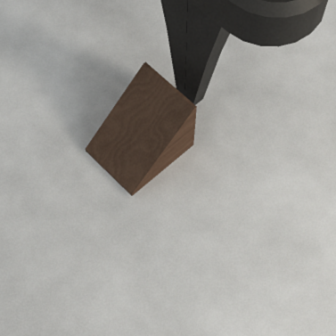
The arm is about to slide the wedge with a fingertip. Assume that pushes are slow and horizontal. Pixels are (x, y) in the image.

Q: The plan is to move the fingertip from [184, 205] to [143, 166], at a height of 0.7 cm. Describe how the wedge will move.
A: It slides, and turns clockwise by about 15° (seen from above).
